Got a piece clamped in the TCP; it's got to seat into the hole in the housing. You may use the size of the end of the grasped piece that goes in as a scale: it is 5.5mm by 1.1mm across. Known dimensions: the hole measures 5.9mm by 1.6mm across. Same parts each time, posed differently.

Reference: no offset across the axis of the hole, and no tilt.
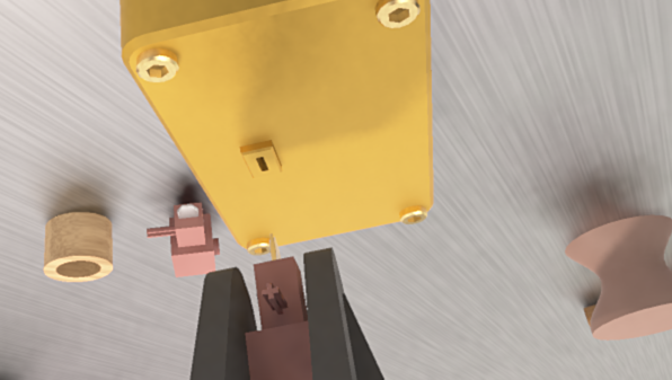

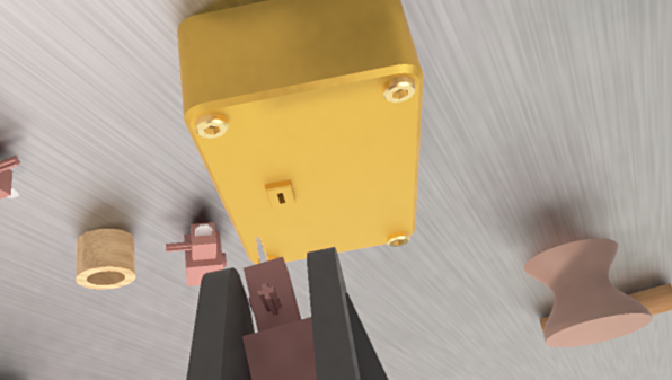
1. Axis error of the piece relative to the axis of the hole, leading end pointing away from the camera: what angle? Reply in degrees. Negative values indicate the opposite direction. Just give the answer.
1
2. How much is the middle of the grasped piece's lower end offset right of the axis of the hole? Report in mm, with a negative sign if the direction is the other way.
-6
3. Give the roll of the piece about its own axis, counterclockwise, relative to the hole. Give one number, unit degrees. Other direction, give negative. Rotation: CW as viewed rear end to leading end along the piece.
0
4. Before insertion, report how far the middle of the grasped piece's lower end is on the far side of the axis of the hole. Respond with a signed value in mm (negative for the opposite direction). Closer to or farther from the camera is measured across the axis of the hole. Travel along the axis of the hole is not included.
-33
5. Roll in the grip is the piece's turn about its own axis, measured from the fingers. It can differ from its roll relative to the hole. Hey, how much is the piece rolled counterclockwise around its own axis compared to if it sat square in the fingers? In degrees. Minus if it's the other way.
-2
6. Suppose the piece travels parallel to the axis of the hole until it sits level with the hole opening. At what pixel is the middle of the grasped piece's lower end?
(244,129)
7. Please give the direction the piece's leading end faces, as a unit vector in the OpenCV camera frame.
[-0.23, -0.81, 0.55]

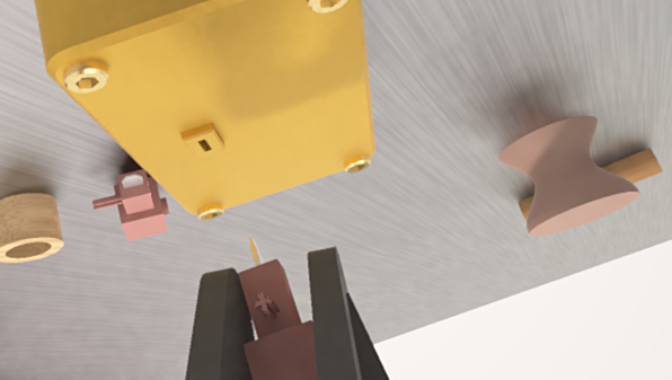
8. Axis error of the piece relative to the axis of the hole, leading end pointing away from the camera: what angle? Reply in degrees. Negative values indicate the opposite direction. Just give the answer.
3
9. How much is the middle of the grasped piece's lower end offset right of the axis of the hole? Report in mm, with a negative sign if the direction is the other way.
4
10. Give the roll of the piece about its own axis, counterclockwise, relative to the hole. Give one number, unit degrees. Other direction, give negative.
0
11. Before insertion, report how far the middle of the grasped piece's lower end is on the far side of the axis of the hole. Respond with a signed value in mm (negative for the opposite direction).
1
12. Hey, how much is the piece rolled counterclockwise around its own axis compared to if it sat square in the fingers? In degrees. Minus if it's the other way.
0
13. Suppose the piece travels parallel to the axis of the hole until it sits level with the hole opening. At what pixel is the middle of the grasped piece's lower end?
(224,142)
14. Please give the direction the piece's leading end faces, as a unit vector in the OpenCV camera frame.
[-0.30, -0.84, 0.45]

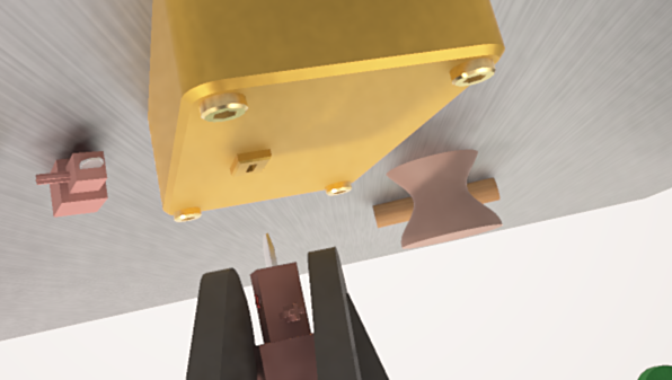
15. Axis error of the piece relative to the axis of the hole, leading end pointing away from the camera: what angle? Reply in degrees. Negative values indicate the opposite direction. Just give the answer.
0
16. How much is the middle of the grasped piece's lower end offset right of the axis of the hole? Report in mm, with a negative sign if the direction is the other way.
0
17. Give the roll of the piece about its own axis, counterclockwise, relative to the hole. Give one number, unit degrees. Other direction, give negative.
0
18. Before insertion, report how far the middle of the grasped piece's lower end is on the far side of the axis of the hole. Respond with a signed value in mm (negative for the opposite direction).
0
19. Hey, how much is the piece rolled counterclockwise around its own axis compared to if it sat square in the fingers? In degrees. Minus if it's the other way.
-19
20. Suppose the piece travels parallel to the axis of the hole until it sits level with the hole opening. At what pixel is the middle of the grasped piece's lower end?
(252,168)
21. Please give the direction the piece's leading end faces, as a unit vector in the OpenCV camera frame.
[-0.20, -0.94, 0.28]
